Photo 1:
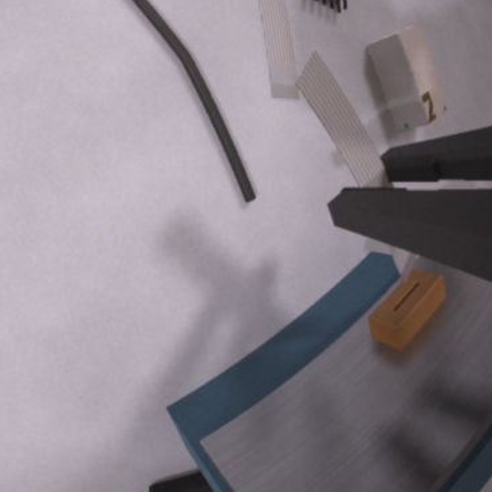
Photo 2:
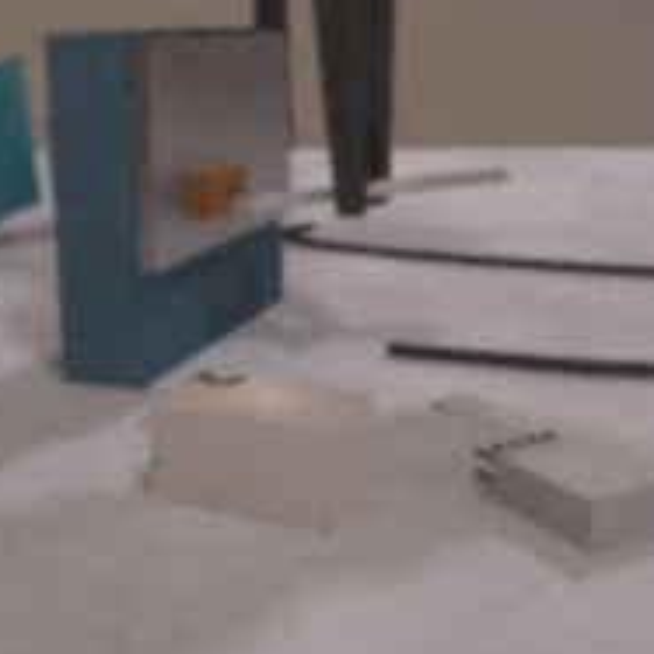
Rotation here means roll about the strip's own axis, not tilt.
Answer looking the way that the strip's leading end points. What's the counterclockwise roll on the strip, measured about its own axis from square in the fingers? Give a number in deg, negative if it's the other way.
9
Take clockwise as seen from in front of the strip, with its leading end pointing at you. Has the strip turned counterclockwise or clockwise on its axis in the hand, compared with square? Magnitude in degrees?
Clockwise, 9°
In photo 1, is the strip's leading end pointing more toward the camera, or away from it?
Away
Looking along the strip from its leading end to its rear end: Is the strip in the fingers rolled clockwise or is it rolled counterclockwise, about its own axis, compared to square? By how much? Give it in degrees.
Clockwise, 9°
